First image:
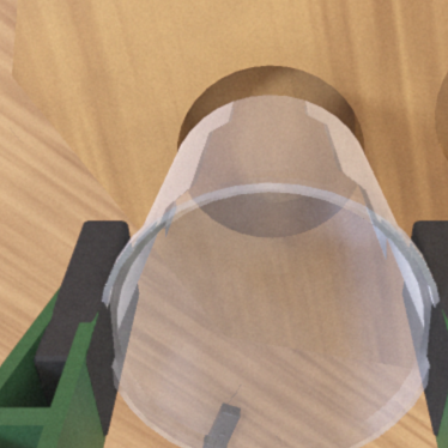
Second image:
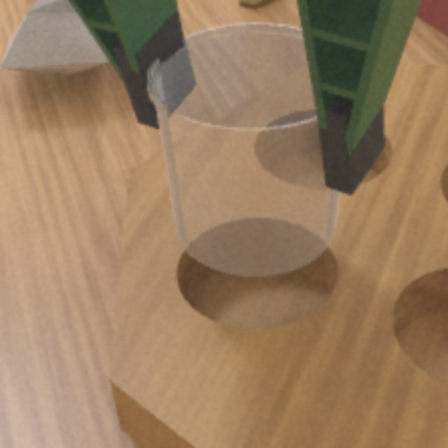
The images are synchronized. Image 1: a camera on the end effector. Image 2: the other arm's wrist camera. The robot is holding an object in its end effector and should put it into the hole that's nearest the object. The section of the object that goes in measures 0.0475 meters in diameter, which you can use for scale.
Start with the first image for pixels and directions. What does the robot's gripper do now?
It's lined up and straight, so push it straight in.
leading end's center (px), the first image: [270, 189]
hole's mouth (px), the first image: [270, 155]
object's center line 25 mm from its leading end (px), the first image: [270, 247]
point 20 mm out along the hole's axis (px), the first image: [270, 190]
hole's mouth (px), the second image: [257, 269]
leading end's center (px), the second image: [256, 221]
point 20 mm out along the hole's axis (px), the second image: [255, 221]
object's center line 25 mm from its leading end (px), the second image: [254, 153]
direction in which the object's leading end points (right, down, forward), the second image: [0.01, 0.61, 0.79]
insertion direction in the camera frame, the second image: [0.02, 0.61, 0.79]
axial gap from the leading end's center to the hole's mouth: 20 mm
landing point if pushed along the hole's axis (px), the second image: [257, 269]
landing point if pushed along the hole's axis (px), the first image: [270, 155]
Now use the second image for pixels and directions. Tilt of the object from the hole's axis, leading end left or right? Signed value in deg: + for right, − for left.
0
